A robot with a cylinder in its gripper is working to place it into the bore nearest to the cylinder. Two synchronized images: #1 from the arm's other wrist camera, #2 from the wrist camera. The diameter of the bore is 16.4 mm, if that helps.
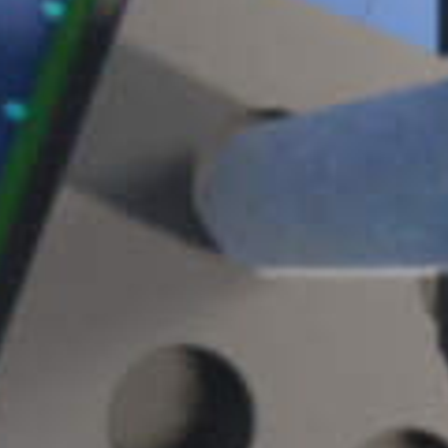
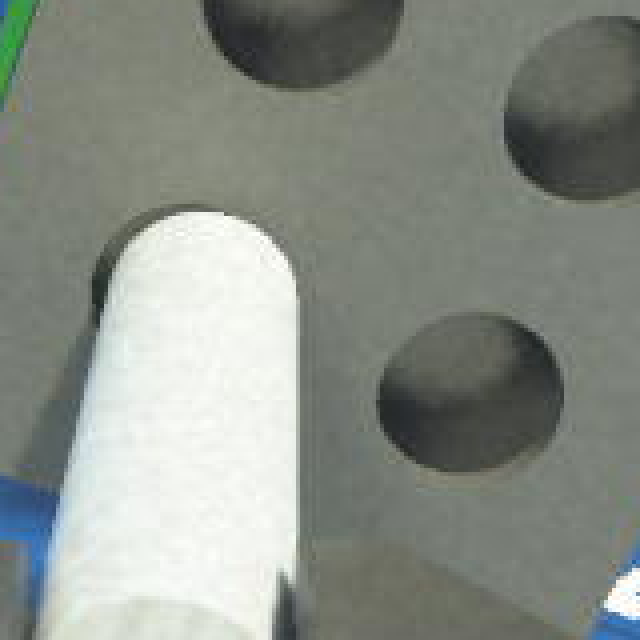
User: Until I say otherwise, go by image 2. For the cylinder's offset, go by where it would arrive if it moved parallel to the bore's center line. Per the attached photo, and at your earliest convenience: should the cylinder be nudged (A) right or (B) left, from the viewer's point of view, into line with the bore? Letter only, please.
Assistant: B

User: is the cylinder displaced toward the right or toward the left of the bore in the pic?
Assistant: toward the right

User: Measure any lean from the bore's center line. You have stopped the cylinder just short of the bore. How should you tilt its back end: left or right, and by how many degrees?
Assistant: Right, 3°

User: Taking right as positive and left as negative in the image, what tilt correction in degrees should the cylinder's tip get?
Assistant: -3°

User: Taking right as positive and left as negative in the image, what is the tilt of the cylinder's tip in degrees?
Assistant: 3°
